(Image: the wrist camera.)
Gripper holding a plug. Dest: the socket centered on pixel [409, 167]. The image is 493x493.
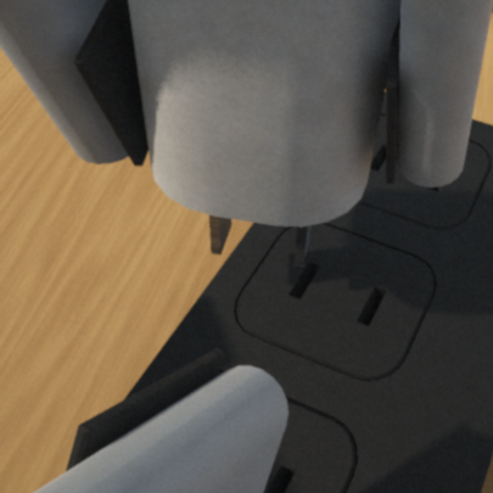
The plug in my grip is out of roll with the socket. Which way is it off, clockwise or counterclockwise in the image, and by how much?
Counterclockwise, by 20°.
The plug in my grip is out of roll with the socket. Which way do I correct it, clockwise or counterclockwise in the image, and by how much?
Clockwise, by 20°.
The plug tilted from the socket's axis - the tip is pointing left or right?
Left
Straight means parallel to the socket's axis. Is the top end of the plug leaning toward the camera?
No
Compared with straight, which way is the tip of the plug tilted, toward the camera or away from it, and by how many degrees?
Toward the camera, 6°
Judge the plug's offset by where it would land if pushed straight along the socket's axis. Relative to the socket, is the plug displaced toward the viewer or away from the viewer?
Toward the viewer
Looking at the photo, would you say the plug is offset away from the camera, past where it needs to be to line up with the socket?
No
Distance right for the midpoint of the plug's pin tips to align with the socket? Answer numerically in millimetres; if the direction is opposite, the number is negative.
+27.5
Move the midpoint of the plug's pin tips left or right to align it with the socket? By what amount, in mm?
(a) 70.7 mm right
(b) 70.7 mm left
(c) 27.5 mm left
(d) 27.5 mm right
d
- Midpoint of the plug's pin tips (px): (262, 247)
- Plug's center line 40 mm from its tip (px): (270, 23)
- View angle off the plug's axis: 40°
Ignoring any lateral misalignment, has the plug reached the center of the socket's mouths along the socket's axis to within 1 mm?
No
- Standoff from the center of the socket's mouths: 8.6 mm
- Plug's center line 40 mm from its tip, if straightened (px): (195, 44)
